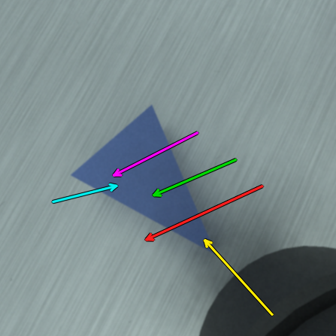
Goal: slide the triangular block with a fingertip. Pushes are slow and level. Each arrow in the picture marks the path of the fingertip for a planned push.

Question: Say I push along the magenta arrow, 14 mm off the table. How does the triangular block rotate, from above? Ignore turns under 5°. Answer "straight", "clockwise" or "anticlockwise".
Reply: anticlockwise

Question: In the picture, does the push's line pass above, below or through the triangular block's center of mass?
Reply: Above it

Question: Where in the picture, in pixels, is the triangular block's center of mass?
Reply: [151, 181]

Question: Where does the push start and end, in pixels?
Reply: From [197, 132] to [114, 175]
